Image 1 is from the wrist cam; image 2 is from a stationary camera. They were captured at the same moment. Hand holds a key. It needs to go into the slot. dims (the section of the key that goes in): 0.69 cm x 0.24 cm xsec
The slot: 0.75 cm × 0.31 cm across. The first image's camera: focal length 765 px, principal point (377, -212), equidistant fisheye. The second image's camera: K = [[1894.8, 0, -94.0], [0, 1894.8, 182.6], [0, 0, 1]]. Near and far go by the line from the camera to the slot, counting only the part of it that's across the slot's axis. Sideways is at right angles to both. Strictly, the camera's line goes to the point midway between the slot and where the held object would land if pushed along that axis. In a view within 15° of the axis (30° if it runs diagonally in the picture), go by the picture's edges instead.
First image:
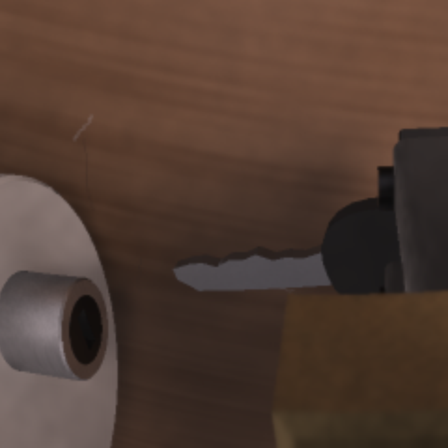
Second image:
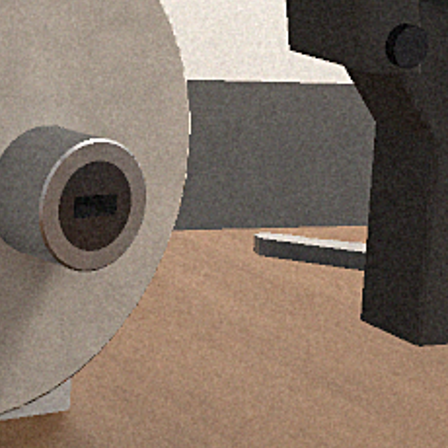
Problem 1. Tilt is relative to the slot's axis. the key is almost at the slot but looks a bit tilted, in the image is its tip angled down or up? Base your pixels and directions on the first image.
its tip is angled down.
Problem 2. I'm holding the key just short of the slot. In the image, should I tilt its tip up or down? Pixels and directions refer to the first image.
Up
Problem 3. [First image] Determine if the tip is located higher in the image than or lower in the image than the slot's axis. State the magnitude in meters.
higher, 0.0117 m
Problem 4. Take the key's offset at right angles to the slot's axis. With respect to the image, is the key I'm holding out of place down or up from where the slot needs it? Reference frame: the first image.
up
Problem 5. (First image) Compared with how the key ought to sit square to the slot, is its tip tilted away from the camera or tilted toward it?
Away from the camera
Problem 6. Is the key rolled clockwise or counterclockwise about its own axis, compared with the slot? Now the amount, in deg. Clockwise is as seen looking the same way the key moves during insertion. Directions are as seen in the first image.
clockwise, 0.5°
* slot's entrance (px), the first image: (86, 329)
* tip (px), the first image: (177, 270)
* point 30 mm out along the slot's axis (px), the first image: (257, 341)
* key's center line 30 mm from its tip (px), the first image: (362, 259)
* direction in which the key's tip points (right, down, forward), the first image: [-0.97, 0.23, 0.13]
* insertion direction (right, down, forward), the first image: [-0.99, 0.11, 0.04]
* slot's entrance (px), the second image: (95, 206)
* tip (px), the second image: (258, 242)
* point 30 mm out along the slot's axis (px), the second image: (240, 249)
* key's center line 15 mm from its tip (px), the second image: (348, 254)
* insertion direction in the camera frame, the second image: [-0.53, -0.17, 0.83]
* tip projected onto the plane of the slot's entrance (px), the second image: (167, 215)
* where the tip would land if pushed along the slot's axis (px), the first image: (70, 262)
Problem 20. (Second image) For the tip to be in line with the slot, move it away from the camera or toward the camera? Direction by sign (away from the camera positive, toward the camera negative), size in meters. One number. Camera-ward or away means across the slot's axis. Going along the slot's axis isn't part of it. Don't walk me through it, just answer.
-0.0134
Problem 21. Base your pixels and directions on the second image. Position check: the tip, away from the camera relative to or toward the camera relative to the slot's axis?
away
